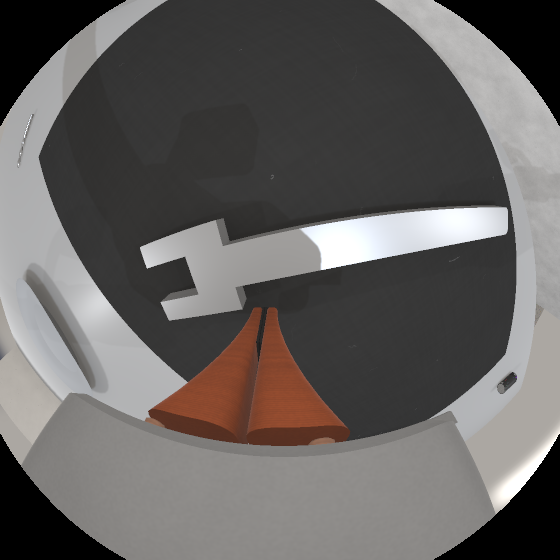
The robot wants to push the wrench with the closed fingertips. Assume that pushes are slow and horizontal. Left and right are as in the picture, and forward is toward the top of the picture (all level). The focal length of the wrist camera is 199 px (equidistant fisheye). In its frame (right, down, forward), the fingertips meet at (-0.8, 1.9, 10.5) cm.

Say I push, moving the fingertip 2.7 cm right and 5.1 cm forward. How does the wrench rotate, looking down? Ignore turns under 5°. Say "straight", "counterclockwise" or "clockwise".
clockwise

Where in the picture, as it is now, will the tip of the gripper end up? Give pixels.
(322, 217)

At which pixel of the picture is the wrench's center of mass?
(361, 237)

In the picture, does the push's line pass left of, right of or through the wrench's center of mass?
Left of it
